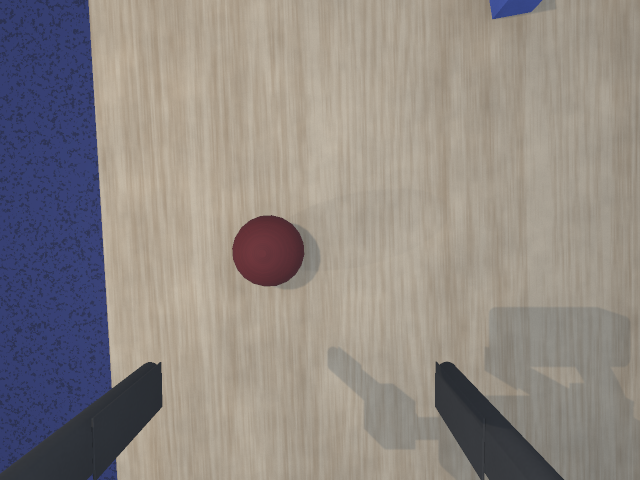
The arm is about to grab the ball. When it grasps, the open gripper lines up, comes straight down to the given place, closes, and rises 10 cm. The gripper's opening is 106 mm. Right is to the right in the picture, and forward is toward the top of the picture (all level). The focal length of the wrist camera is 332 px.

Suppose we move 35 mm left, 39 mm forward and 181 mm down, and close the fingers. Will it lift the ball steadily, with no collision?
Yes

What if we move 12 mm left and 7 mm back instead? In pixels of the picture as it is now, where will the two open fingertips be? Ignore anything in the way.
(130, 402) and (402, 402)

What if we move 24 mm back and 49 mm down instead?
(206, 385) and (403, 385)

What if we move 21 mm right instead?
(215, 384) and (488, 384)

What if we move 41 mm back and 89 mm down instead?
(228, 381) and (388, 381)

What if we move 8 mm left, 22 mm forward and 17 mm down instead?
(162, 317) and (405, 316)

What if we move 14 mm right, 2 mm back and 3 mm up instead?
(194, 393) and (475, 393)
